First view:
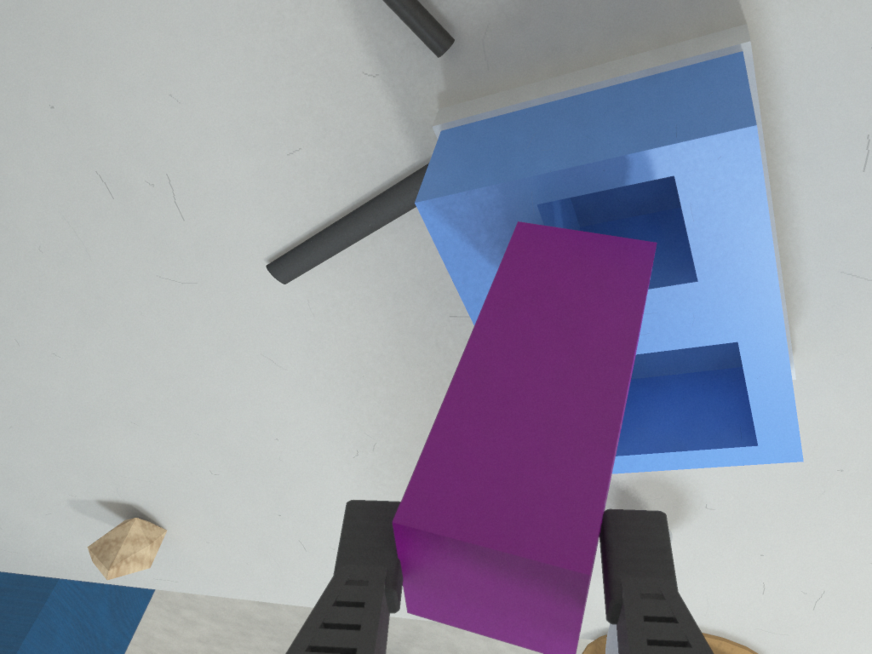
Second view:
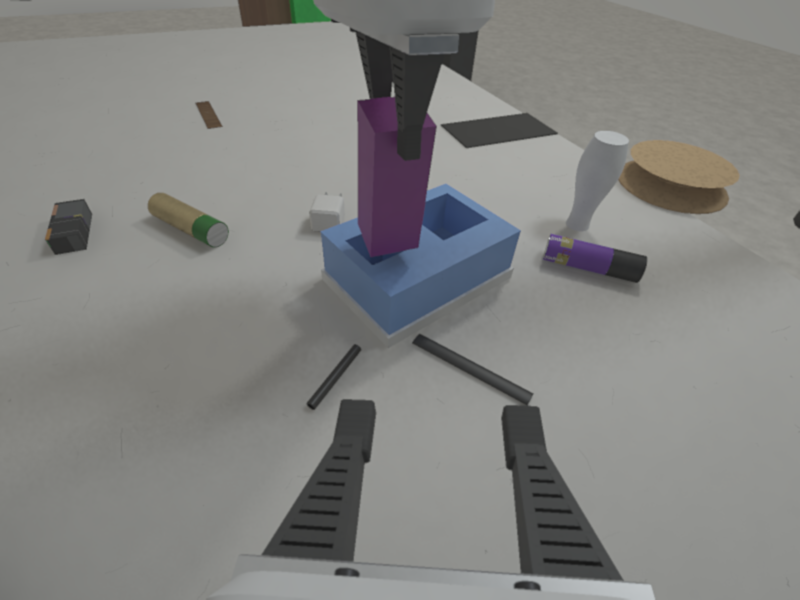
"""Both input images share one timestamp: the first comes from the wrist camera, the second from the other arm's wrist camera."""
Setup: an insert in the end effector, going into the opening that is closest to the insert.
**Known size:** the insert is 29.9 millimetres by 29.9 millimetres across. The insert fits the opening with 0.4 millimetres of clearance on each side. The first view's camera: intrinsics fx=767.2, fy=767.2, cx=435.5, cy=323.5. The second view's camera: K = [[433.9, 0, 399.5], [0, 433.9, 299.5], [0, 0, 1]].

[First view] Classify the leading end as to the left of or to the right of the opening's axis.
Left

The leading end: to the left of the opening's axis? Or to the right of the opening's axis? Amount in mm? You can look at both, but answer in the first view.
Left, 8.1 mm

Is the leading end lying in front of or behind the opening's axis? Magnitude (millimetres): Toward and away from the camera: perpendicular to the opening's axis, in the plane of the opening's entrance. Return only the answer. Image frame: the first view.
Behind, 3.1 mm

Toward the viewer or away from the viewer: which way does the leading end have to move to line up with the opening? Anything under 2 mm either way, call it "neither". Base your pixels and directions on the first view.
Toward

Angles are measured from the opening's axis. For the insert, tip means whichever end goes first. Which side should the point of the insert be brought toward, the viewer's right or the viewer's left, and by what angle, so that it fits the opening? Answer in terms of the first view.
The viewer's left, 7°

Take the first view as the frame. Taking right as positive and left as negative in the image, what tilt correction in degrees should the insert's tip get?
-7°

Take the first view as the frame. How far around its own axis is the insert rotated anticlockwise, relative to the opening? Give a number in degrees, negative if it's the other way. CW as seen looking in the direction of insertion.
-19

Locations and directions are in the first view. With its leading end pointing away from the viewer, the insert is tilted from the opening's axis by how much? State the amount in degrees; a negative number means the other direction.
1
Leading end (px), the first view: (580, 284)
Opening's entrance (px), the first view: (618, 243)
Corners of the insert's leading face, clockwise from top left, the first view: (517, 221), (657, 242), (638, 342), (515, 319)
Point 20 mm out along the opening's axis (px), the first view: (616, 301)
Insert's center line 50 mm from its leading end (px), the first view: (529, 456)
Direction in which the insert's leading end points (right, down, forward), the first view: [0.31, -0.67, 0.67]
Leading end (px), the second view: (387, 235)
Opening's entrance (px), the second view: (378, 244)
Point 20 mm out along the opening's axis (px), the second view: (378, 217)
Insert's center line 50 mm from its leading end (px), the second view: (392, 164)
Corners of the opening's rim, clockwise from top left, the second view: (344, 240), (383, 224), (411, 247), (372, 265)
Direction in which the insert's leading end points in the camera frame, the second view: [-0.08, 0.62, 0.78]
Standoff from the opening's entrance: 11.6 mm
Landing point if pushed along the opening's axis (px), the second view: (387, 250)
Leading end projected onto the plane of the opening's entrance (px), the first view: (583, 252)

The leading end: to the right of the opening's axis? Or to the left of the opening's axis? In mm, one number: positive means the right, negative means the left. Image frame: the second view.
5.7

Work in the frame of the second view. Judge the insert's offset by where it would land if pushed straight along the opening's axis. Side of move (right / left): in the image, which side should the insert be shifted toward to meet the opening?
Left
